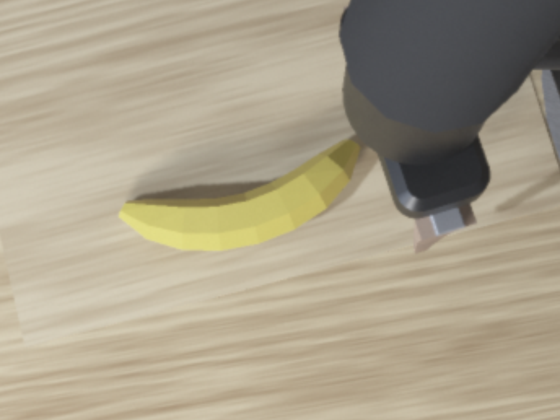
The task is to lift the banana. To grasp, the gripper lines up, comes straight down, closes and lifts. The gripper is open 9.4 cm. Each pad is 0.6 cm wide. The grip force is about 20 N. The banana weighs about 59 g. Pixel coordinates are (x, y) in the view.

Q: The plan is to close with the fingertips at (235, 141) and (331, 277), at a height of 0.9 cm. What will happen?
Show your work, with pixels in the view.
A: Way in: clear.
The fingers overlap it by 1.7 cm from their tips.
Width at the pads: 3.0 cm
Once gripped, the pads press on it about 5° from head-on.
Weight: about 59 g
Center of mass: (248, 207), 1.9 cm horizontally from the middle of where it's gripped
The pads can hold that.
Answer: It's held firmly, and lifts cleanly.
